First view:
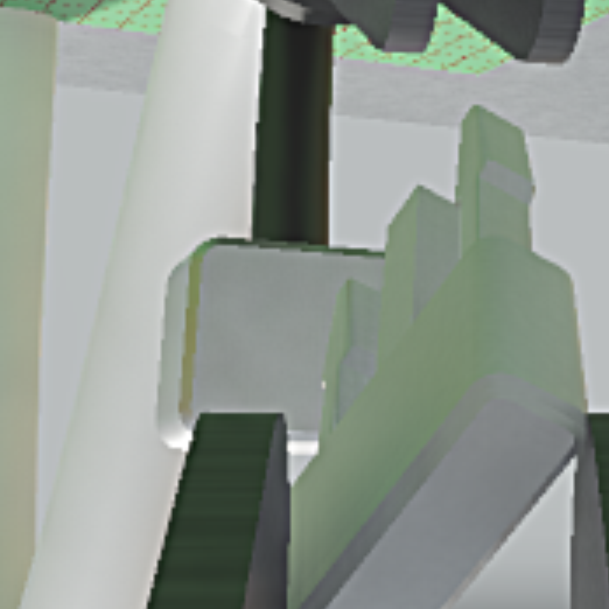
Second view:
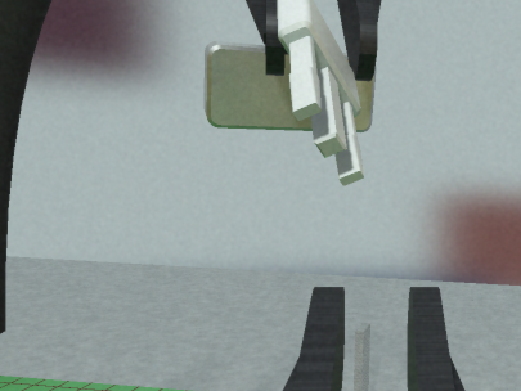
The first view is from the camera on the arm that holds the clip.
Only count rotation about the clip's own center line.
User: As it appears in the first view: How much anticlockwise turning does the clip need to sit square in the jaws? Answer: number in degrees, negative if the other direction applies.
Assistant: 31.1
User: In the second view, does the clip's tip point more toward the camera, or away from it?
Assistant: toward
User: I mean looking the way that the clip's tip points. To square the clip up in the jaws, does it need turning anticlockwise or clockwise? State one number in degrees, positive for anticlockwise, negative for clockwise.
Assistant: 31.1
